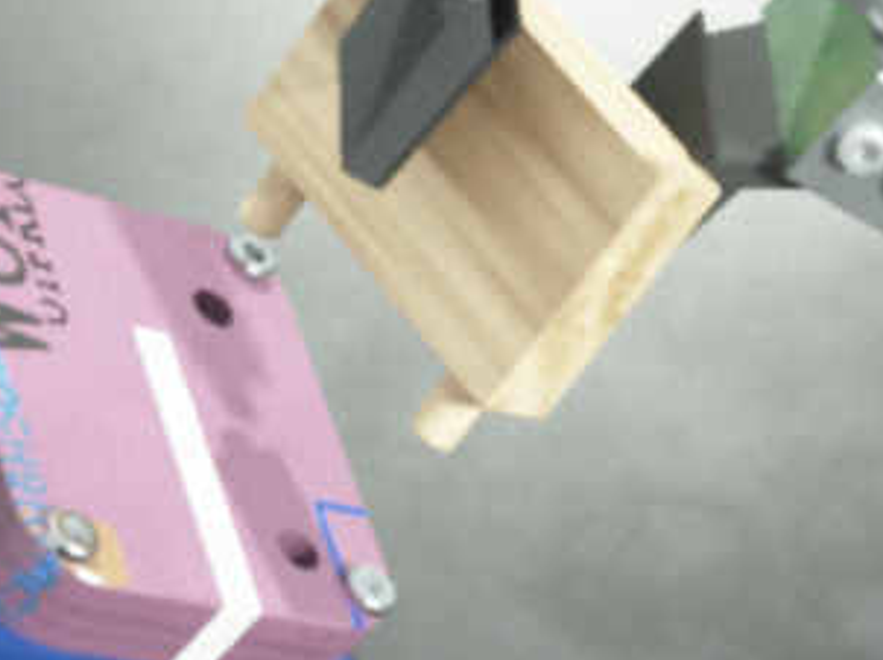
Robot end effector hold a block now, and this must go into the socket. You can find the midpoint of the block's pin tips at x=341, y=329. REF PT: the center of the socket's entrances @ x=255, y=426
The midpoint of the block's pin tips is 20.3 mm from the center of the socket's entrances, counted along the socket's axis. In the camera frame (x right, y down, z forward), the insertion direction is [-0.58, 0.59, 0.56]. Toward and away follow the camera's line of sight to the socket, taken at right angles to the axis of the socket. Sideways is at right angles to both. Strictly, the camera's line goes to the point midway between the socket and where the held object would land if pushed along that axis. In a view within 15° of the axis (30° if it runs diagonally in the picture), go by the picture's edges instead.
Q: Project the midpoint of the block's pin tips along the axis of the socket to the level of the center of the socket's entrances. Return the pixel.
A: x=244, y=437

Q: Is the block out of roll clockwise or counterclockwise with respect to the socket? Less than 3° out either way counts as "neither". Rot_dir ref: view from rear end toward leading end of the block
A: counterclockwise

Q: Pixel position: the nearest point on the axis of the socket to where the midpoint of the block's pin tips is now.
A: x=351, y=319

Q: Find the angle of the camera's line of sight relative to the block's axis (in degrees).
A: 70°

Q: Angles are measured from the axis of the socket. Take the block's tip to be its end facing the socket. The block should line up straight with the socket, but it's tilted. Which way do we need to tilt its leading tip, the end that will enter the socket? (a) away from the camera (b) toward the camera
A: a

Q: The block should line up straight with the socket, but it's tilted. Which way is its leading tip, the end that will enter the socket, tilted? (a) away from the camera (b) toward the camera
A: b

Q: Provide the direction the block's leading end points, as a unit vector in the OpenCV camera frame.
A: [-0.57, 0.72, 0.38]

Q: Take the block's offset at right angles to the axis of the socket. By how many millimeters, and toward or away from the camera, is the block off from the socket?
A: 3.2 mm toward the camera.

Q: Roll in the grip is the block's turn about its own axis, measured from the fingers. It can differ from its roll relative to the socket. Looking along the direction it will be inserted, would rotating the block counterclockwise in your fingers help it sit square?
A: No

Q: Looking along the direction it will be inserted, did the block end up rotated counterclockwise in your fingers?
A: Yes
